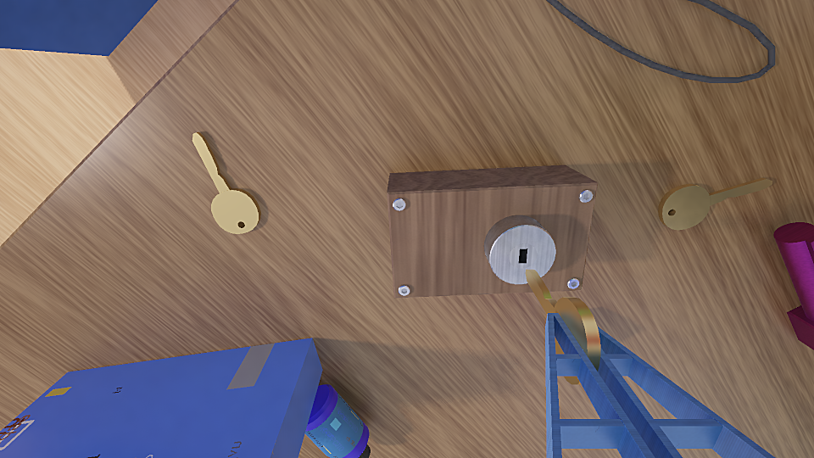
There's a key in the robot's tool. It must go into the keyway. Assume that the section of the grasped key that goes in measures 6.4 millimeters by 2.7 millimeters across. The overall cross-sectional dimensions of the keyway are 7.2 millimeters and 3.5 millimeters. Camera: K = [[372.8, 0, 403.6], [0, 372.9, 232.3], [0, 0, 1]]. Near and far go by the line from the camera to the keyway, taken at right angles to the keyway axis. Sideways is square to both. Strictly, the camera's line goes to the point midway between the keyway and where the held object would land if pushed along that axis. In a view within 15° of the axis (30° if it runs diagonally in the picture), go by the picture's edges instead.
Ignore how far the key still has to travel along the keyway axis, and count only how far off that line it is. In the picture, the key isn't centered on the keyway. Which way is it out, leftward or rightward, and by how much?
Leftward, 1.5 mm

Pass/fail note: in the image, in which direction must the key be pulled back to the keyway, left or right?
Right

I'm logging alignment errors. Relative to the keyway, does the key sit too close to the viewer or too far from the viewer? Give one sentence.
It sits too far from the viewer.

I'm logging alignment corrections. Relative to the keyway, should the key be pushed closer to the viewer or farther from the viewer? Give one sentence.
It should be pushed closer to the viewer.

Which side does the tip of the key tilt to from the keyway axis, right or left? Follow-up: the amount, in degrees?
0°

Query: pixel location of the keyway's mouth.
[523, 256]

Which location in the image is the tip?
[528, 271]

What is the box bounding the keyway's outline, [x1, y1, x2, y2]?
[518, 248, 527, 263]

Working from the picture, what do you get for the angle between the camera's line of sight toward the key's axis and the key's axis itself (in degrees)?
33°

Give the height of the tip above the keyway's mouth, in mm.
8.7 mm

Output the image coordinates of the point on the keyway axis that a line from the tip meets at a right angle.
[529, 265]

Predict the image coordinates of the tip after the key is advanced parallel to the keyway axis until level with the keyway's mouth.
[522, 261]
